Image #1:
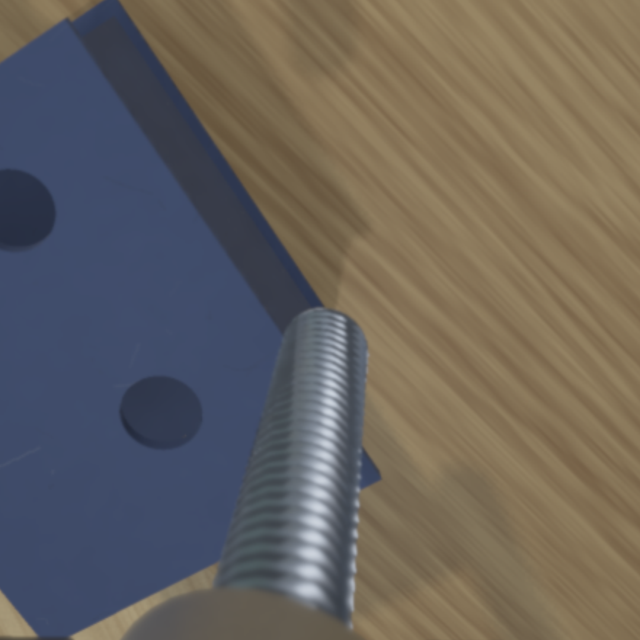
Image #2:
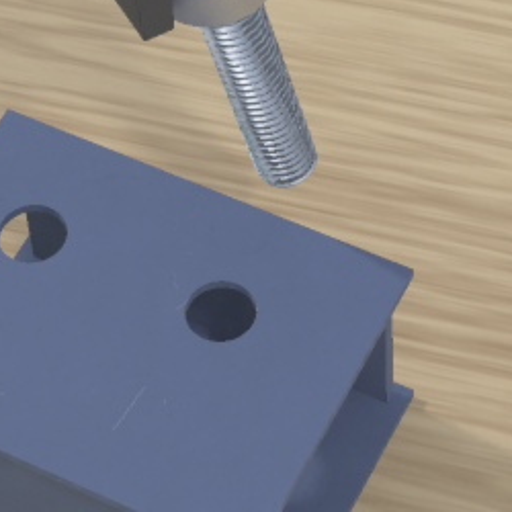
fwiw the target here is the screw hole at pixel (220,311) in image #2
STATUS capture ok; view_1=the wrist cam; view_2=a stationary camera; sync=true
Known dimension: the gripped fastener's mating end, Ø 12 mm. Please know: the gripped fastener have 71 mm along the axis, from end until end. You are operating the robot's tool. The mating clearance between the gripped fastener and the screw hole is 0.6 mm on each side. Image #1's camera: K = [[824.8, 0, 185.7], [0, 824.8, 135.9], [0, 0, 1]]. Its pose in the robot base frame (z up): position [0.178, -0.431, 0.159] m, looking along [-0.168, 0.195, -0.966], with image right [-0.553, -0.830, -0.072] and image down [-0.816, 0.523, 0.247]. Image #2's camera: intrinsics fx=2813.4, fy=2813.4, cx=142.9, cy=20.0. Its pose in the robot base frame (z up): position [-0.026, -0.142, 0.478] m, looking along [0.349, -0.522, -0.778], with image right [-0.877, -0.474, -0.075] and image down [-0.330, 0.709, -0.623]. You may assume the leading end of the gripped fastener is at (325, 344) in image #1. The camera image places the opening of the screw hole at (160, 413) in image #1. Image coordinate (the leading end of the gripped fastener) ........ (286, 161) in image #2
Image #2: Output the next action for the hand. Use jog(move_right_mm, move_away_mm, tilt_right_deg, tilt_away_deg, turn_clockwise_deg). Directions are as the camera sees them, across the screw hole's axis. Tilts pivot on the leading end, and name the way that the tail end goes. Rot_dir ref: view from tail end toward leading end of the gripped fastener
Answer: jog(-14.3, -26.2, 10, 2, 0)
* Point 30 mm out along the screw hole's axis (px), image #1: (136, 553)
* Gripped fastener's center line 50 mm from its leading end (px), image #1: (278, 615)
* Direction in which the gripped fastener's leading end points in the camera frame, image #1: [0.24, -0.21, 0.95]
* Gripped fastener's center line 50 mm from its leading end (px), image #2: (229, 7)
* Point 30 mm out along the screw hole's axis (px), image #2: (211, 217)
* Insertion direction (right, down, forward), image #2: [0.08, 0.62, 0.78]
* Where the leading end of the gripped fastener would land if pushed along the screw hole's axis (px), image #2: (288, 188)
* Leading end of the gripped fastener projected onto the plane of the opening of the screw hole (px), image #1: (320, 317)

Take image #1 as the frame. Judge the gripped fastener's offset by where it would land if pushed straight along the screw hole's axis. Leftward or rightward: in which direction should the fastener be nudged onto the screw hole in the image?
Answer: Leftward

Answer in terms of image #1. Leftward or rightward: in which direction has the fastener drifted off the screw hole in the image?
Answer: Rightward

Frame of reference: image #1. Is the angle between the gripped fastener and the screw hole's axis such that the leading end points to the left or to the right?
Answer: Right
